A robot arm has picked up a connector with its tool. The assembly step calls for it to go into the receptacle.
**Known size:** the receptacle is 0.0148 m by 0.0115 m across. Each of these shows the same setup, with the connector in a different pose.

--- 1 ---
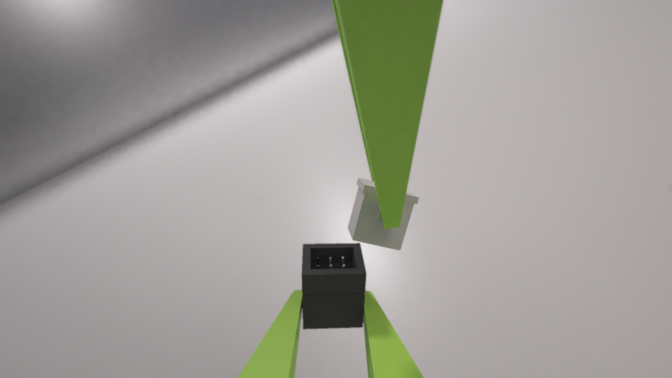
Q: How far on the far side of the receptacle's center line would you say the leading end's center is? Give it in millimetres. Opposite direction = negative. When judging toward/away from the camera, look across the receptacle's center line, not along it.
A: -7.8
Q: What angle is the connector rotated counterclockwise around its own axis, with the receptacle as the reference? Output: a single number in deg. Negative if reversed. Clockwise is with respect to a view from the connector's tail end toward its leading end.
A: 0
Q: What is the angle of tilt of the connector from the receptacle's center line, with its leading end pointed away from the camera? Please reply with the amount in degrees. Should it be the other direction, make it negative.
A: -16
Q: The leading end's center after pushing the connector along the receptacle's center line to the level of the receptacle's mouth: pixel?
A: (369, 275)
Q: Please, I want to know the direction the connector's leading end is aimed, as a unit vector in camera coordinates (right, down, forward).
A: [-0.25, 0.95, 0.17]

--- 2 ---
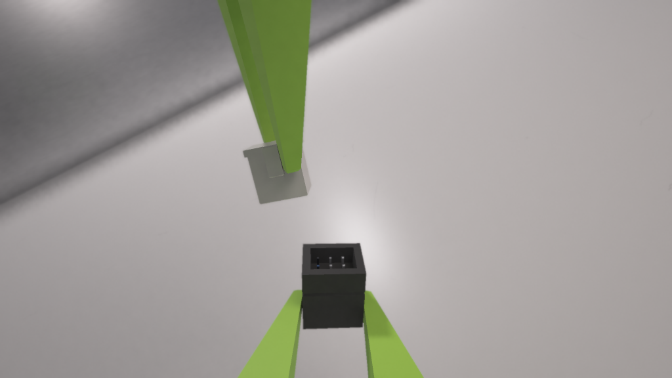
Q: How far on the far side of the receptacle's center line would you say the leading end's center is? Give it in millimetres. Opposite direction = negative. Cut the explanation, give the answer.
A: 0.0
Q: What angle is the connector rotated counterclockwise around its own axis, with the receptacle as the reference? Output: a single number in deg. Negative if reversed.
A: -4
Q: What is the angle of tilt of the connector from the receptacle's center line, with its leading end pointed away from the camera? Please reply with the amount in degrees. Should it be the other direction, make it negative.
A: -12
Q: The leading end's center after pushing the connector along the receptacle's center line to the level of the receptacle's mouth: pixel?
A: (289, 258)
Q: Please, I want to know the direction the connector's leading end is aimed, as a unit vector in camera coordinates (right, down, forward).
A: [0.20, 0.95, 0.24]

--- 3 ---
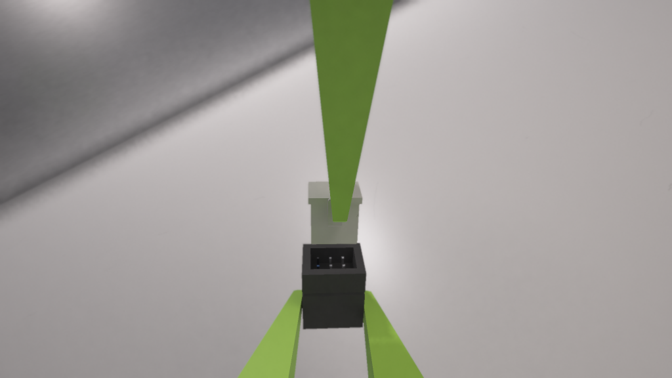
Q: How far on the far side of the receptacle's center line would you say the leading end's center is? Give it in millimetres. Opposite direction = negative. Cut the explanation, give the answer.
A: 0.0
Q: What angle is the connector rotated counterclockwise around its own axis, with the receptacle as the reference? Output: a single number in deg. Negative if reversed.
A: 0
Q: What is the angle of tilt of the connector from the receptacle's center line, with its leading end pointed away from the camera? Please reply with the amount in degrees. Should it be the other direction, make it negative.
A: 0
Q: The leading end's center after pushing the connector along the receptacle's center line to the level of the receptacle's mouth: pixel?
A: (332, 257)
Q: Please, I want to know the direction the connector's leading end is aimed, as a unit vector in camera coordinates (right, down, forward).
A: [-0.02, 0.90, 0.43]

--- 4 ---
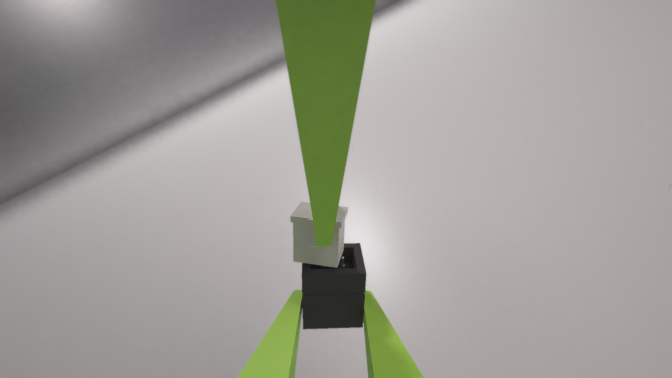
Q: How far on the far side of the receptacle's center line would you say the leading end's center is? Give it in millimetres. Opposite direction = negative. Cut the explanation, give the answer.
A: -0.6
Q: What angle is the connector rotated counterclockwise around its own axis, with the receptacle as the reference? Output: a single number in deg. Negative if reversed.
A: -15
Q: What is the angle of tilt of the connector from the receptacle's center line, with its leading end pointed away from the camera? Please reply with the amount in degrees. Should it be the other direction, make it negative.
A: -5
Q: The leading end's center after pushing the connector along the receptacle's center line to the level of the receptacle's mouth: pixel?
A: (319, 258)
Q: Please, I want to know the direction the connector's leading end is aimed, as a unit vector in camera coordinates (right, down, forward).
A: [-0.04, 0.93, 0.36]

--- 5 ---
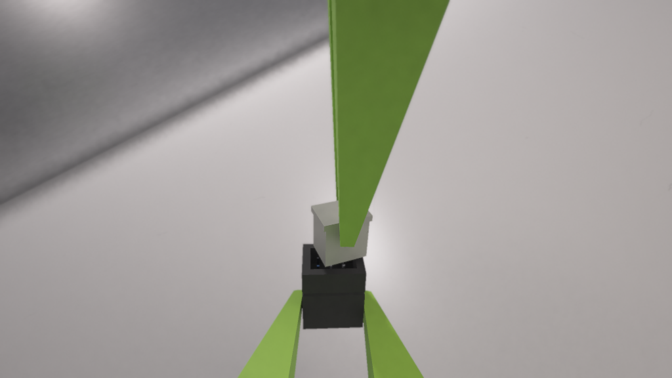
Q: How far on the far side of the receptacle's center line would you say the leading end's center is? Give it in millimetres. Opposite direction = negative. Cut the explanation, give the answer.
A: 0.2
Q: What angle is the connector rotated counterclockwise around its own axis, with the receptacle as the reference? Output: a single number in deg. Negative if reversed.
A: 19
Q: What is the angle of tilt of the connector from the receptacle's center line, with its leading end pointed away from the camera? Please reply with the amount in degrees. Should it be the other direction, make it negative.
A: 5
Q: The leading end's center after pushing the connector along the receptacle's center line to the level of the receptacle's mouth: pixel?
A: (339, 257)
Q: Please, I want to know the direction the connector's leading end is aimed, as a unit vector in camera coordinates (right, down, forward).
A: [-0.03, 0.86, 0.51]

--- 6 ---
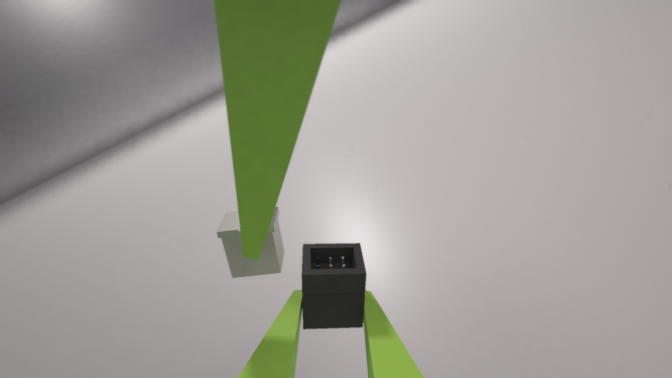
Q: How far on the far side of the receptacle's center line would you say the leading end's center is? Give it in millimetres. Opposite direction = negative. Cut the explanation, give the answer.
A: -6.4
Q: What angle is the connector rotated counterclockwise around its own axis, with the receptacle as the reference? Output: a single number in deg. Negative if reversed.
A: -1
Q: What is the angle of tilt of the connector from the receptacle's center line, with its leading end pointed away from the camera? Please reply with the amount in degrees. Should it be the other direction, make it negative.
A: -2
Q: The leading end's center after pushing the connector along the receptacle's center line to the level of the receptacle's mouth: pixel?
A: (260, 274)
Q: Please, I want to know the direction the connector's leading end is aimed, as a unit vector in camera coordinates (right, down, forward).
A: [0.11, 0.90, 0.41]

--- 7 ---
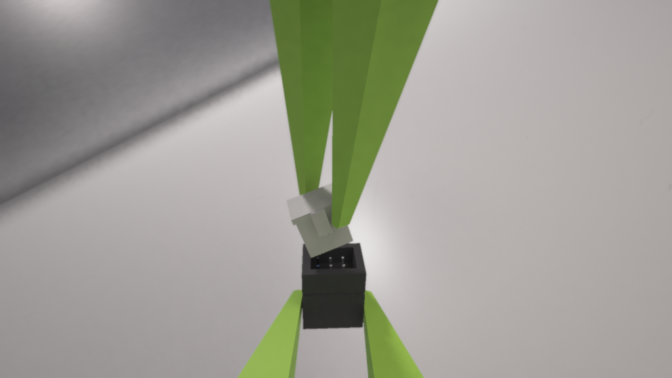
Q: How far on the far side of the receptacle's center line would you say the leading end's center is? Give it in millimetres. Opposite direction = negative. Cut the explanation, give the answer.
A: 0.7
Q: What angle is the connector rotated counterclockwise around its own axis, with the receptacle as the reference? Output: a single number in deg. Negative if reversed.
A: 10
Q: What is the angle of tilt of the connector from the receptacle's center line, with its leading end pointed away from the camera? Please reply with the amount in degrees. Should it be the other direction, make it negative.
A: 7
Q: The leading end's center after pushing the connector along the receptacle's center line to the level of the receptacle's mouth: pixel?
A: (328, 256)
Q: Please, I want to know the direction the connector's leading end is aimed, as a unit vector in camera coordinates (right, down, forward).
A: [0.28, 0.81, 0.52]
